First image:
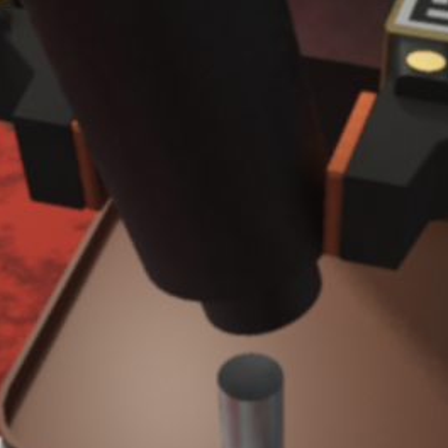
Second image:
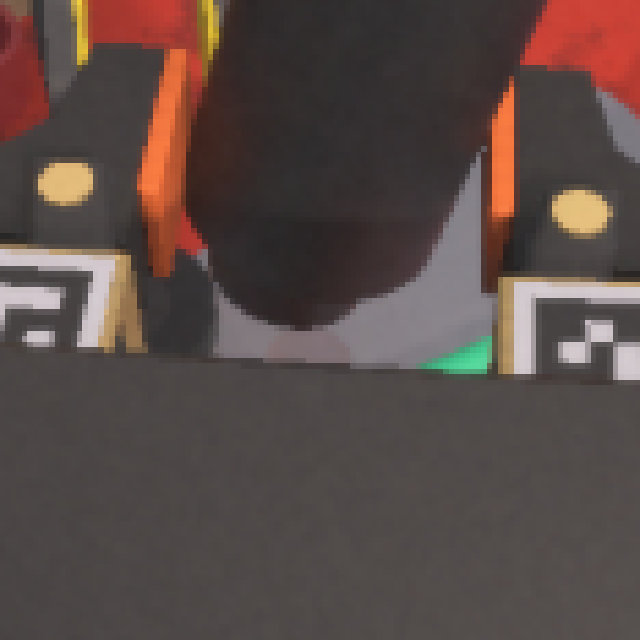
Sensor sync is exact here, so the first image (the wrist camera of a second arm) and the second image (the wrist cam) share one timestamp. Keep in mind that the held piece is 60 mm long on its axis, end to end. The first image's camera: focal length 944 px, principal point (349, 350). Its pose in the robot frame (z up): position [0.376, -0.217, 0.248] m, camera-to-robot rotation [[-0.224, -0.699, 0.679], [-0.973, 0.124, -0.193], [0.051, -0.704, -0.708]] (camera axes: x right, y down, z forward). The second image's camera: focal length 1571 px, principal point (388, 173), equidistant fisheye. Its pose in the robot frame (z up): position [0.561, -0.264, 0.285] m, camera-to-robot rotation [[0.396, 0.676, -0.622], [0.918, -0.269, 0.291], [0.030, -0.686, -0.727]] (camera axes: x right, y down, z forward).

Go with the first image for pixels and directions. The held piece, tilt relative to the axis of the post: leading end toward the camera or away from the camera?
Toward
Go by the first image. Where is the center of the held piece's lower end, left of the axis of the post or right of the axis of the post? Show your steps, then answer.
Leading end at (263, 294), post at (250, 376)
Gap along the axis ≈ 15.8 mm
Pushed straight on, it lands at (265, 377)
Its miss has a component of 14.3 px right
Scale that way ≈ 7.06 px/mm
Offset = 14.3 / 7.06 = 2.0 mm
=> Right
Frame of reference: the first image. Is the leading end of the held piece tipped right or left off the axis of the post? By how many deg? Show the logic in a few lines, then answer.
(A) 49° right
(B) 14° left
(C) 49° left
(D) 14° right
Leading end at (263, 294)
30 mm back along its center line: (190, 89)
If it were straight, that would be at (259, 86)
The difference has a component of 69.3 px left
At about 9.31 px/mm, that's 69.3 / 9.31 = 7.4 mm
Its tail end leans asin(7.4 / 30) = 14° that way, so its leading end points right
=> D
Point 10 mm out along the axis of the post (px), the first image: (248, 325)
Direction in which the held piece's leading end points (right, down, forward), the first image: [0.20, 0.70, 0.69]
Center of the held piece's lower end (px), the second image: (285, 269)
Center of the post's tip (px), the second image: (307, 361)
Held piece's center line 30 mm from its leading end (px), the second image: (366, 47)
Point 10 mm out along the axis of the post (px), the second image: (306, 303)
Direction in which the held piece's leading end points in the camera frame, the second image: [-0.28, 0.68, 0.68]
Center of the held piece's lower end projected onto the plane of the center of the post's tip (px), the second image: (288, 362)
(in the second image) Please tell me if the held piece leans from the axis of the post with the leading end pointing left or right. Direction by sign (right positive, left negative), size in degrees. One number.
-14
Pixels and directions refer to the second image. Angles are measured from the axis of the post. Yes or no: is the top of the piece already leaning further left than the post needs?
no
